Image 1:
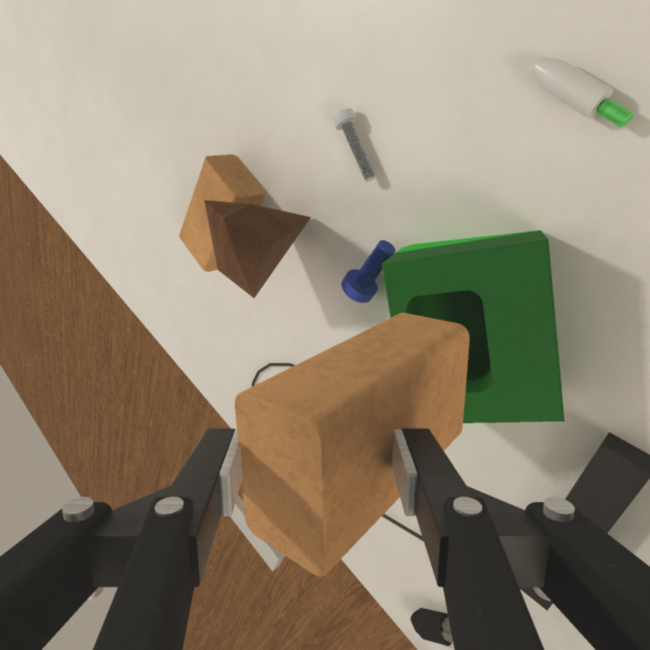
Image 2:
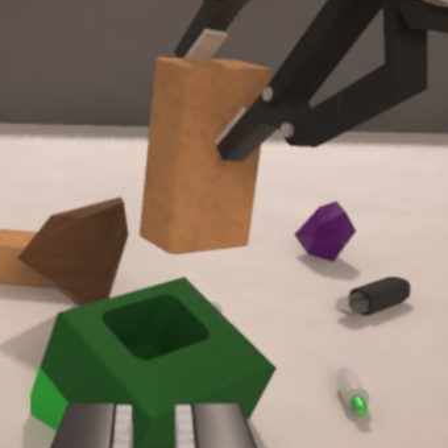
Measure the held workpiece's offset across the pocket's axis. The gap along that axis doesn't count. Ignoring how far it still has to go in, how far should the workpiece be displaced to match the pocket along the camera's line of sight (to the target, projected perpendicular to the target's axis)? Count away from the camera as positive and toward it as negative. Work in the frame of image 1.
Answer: +3 mm
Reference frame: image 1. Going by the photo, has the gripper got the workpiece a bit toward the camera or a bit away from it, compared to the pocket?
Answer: A bit toward the camera, 3 mm.
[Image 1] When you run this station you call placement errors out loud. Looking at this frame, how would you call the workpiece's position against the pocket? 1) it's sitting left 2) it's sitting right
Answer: 1
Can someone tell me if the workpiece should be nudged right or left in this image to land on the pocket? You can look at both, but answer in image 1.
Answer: It should be nudged right.
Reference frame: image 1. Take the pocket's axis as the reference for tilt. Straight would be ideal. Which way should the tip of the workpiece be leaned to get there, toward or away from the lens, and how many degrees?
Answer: Away from the lens, 7°
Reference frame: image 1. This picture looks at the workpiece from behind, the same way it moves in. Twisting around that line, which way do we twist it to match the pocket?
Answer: Counterclockwise.
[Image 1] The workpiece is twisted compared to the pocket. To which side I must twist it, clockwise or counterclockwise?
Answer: Counterclockwise
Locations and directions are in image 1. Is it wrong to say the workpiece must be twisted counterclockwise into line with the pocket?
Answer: No
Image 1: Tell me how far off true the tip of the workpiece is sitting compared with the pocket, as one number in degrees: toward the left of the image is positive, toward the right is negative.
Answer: -19°
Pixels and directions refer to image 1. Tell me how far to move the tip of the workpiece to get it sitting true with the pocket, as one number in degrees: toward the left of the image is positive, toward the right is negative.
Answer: 19°
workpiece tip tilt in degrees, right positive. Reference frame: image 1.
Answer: 19
